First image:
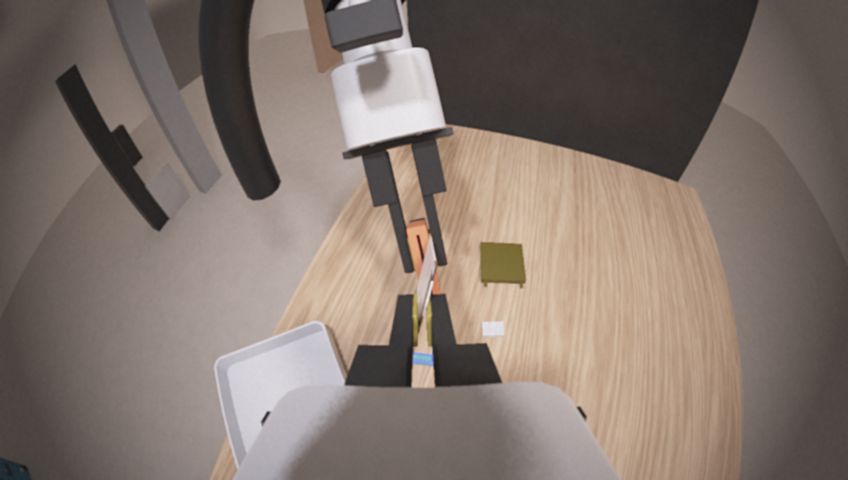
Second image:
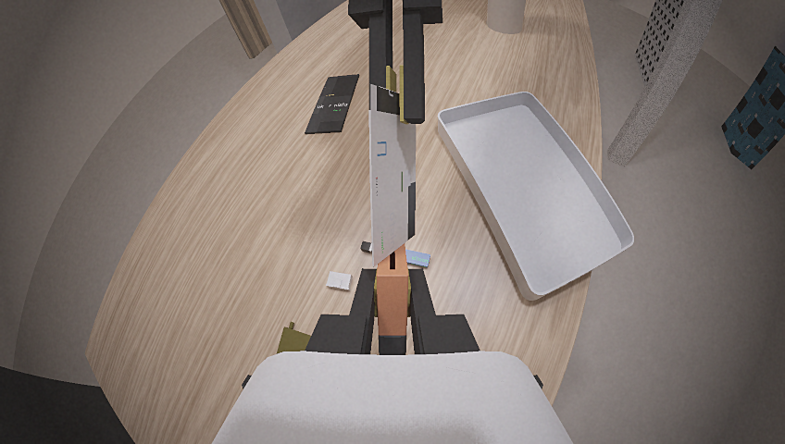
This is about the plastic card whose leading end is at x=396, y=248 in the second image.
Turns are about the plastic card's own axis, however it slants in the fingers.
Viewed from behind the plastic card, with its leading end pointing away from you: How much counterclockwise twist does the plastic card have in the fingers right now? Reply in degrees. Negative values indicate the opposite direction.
-14
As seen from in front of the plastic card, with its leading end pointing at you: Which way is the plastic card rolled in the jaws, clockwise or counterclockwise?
counterclockwise
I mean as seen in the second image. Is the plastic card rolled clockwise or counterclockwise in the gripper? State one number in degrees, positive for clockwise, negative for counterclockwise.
+14
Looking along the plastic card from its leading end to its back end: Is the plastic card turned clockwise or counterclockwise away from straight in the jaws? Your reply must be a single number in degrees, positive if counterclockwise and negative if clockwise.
+14
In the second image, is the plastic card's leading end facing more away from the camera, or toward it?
away
